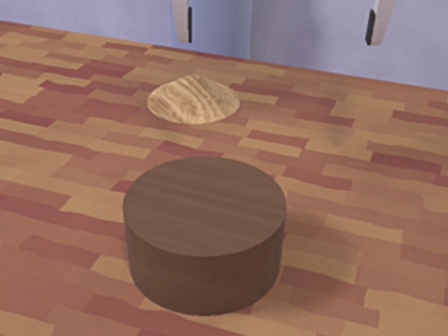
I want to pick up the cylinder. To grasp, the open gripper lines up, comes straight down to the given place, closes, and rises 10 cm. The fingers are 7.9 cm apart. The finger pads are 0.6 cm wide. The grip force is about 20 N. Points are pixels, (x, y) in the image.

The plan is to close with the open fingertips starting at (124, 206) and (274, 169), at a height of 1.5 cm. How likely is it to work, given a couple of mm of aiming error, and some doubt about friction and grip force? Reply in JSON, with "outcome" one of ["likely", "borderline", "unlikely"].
{"outcome": "unlikely"}
